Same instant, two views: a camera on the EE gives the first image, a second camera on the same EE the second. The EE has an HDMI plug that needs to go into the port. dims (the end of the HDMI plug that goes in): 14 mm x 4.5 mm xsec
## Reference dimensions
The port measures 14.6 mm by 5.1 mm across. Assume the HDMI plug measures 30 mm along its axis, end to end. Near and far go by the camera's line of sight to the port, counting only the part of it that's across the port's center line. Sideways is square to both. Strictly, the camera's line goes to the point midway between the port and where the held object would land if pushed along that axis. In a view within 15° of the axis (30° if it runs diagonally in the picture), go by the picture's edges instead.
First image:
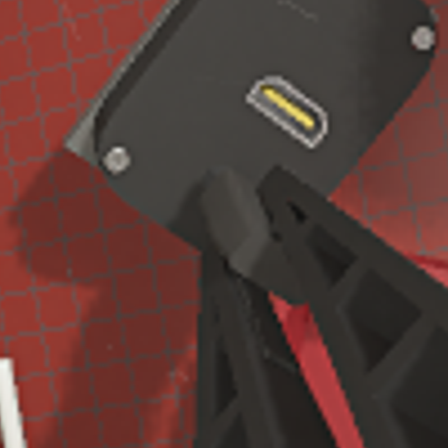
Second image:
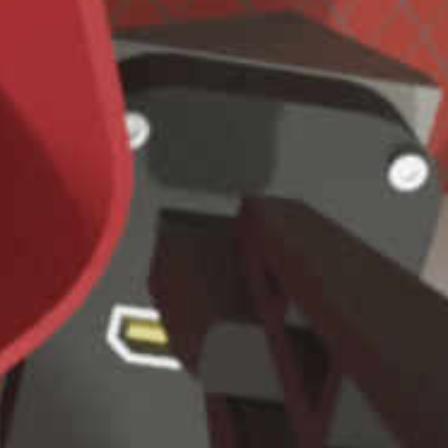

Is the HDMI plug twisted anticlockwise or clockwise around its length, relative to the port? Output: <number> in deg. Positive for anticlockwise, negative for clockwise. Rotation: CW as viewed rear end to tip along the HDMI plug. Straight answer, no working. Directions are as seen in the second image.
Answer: 1
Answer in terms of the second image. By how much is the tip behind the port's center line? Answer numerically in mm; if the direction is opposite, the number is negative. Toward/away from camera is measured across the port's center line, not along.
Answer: -14
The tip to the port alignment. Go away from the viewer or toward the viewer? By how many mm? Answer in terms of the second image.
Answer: away, 14 mm
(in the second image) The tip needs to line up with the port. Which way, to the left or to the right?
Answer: left
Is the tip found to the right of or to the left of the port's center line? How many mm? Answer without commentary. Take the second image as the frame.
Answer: right, 8 mm
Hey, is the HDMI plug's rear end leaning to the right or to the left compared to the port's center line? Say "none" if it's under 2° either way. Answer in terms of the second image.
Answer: none
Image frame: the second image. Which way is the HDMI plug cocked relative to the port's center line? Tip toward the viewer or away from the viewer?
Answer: away
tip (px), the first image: (239, 188)
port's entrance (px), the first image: (290, 109)
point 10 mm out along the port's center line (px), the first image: (306, 127)
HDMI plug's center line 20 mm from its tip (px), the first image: (263, 239)
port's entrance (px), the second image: (178, 341)
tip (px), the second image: (217, 232)
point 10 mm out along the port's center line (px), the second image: (192, 387)
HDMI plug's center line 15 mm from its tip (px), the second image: (245, 292)
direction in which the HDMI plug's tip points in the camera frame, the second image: [-0.03, -0.36, 0.93]
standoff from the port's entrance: 4 mm
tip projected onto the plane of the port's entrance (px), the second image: (210, 215)
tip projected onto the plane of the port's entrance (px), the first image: (234, 180)
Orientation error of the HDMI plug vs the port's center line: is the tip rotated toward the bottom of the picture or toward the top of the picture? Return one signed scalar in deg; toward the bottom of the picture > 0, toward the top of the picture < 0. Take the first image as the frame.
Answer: -2
